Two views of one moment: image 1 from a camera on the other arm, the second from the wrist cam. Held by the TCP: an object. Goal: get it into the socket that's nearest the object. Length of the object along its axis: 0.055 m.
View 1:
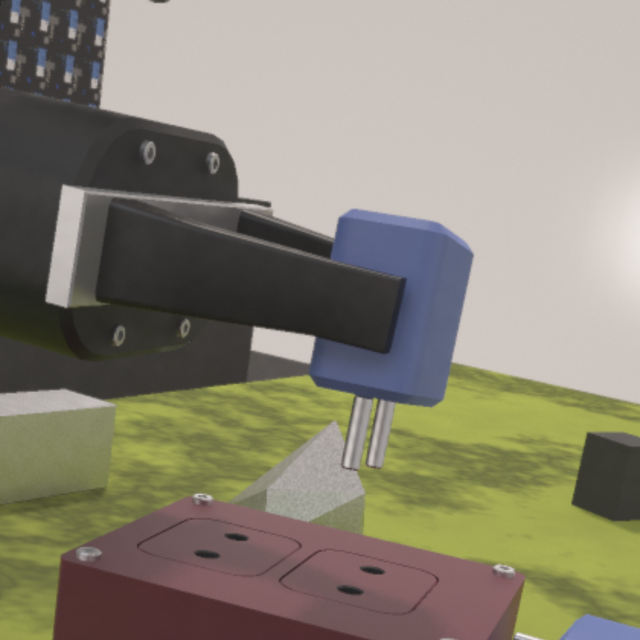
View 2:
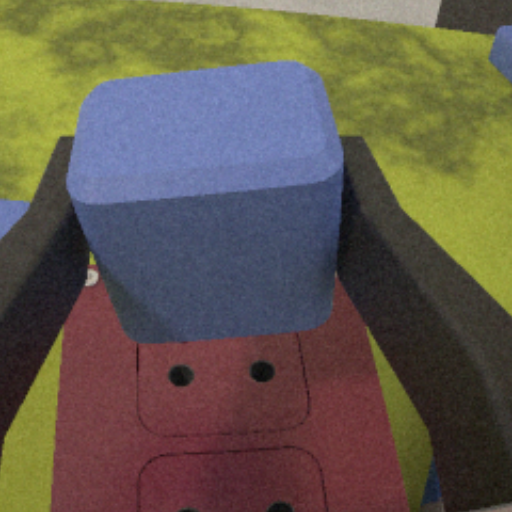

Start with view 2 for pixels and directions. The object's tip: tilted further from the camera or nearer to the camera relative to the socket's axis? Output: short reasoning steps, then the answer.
If it were straight, the object would be seen about 32° from end-on
It's seen about 31° from end-on
Its top leans 32 - 31 = 1° nearer to the camera, so its tip points further from the camera
Answer: Further

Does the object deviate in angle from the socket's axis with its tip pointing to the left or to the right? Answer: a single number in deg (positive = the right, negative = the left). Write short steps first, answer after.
Tip at [232, 331]
50 mm back along its center line: [204, 142]
If it were straight, that would be at [254, 138]
The difference has a component of 49.9 px to the left
At about 7.29 px/mm, that's 49.9 / 7.29 = 6.8 mm
Its top leans asin(6.8 / 50) = 8° that way, so its tip points to the right
Answer: 8

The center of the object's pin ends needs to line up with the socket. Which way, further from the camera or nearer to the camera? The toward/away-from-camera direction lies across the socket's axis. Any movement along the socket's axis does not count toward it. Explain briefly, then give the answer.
View 2: tip at [232, 331], socket at [221, 373]
View 1: tip at [362, 468], socket at [361, 579]
Let g be the gap along the axis, d the offset away from view 2's camera, and s the offset to the right in view 2
s ≈ 1.0 mm
In view 2 it looks 8.5 mm out along the axis: 0.47 g + 0.88 d - 0.01 s = 8.5
In view 1 it looks 25.2 mm out along the axis: 0.95 g - 0.12 d - 0.27 s = 25.2
Solving: g = 26.3 mm, d = -4.4 mm
Answer: Further

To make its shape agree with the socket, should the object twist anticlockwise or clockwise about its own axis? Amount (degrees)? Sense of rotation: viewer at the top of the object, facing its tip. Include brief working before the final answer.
Across its tip, its midline runs from [173, 336] to [291, 325]
Matched to the socket, that would run from [173, 338] to [290, 323]
So it's rolled about 2° clockwise
Answer: 2° anticlockwise

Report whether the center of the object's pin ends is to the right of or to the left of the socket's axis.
Right
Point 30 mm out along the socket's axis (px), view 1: [383, 456]
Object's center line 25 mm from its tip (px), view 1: [383, 360]
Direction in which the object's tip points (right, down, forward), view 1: [-0.19, 0.97, 0.15]
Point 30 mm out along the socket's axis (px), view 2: [230, 302]
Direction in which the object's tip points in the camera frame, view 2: [0.14, 0.76, 0.64]
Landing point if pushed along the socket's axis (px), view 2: [224, 389]
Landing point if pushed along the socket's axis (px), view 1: [343, 575]

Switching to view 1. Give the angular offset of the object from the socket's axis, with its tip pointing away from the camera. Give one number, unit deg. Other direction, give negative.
-8

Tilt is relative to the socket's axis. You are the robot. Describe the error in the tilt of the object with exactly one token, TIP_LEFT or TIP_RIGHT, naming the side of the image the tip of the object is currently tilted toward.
TIP_LEFT

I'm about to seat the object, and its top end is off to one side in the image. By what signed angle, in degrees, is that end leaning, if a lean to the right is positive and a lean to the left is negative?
2°
